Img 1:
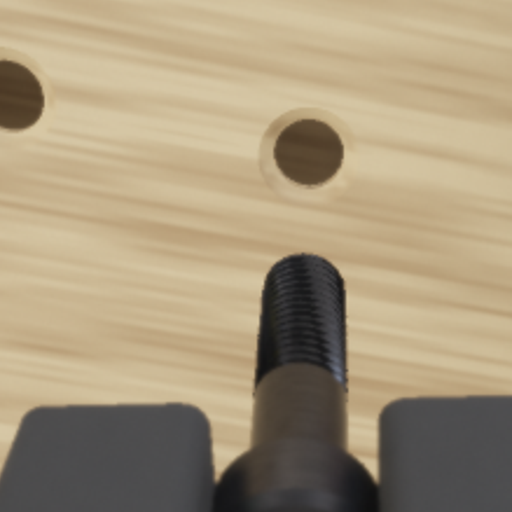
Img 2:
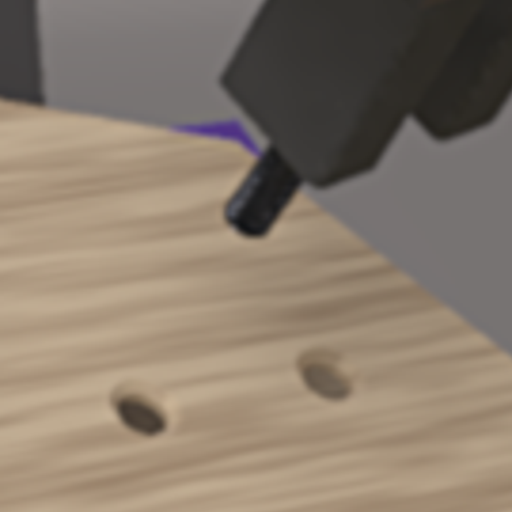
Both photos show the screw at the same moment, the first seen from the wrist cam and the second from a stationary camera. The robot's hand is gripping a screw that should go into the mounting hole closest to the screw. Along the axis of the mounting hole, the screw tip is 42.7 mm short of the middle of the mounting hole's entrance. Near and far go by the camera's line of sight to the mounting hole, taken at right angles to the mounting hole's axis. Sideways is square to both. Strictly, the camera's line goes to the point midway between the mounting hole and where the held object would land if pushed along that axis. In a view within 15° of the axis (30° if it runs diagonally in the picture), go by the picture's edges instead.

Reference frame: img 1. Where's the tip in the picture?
(303, 288)
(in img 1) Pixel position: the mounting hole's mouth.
(308, 158)
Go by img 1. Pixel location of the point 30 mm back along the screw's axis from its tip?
(297, 480)
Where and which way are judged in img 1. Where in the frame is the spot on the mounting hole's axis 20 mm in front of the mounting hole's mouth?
(306, 207)
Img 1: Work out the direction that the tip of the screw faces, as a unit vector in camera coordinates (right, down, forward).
[0.00, -0.58, 0.81]
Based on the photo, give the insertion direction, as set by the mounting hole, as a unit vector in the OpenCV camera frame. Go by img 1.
[-0.01, -0.47, 0.88]
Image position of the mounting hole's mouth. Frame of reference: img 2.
(146, 408)
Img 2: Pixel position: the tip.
(245, 220)
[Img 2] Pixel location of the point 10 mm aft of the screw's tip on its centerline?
(275, 178)
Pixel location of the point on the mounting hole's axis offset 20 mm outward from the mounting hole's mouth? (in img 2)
(190, 321)
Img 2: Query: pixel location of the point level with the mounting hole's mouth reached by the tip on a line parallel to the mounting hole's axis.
(149, 411)
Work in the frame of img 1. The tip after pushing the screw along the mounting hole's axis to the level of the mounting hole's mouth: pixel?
(308, 163)
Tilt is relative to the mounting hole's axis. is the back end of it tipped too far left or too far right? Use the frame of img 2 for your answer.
right
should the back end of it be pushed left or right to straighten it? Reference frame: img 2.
left
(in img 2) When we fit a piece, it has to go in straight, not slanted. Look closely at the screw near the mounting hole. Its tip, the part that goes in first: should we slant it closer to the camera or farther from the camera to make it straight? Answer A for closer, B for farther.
A
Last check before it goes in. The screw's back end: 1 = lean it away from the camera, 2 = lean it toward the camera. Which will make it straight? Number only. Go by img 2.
1
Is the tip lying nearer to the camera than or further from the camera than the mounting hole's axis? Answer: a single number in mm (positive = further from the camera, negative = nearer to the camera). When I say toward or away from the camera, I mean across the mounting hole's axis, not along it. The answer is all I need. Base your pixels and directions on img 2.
0
